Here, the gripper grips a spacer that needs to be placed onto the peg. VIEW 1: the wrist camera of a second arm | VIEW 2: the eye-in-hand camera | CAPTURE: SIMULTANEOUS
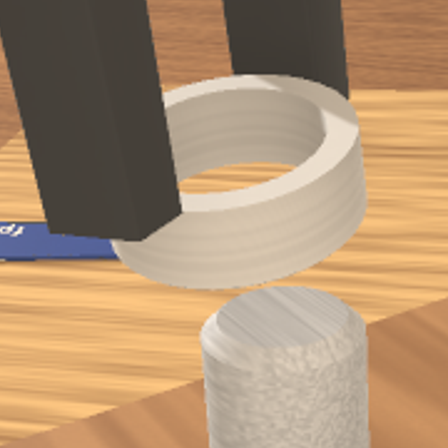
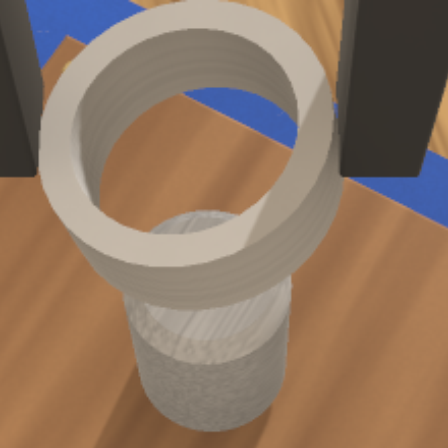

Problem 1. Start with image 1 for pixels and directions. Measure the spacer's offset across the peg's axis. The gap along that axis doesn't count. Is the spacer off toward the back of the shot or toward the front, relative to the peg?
Toward the back

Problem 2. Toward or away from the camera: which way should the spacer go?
Toward the camera

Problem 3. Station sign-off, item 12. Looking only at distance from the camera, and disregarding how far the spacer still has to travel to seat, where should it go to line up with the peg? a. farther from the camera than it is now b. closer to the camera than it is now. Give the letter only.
b

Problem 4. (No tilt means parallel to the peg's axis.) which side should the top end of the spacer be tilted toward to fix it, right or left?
right

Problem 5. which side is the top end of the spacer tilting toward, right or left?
left

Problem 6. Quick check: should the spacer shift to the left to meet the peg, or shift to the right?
It should shift to the right.

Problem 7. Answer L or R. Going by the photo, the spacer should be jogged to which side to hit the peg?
R

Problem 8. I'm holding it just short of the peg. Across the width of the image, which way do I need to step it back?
To the right.

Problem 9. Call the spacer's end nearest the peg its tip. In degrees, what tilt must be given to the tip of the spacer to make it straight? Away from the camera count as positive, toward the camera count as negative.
-9°
